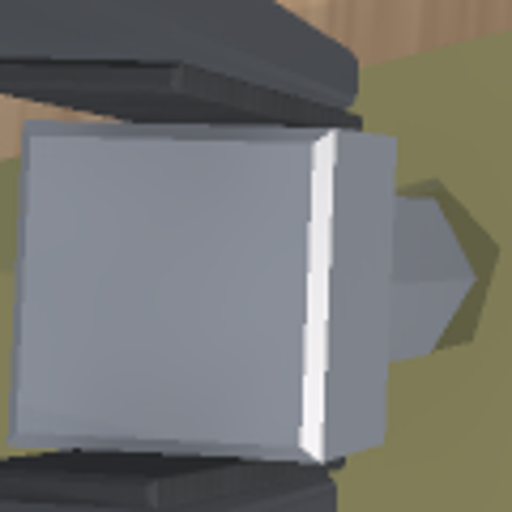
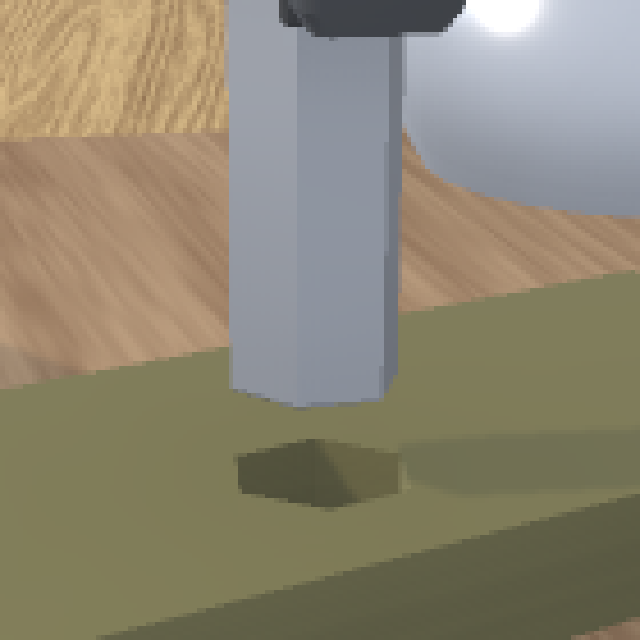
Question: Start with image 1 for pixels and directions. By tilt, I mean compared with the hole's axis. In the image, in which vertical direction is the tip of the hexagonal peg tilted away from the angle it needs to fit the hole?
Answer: Up
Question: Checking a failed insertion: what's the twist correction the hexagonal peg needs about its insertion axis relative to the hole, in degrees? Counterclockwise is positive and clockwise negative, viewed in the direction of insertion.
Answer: 15°
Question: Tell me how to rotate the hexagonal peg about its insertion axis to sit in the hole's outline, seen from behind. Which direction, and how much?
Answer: Counterclockwise, 15 degrees
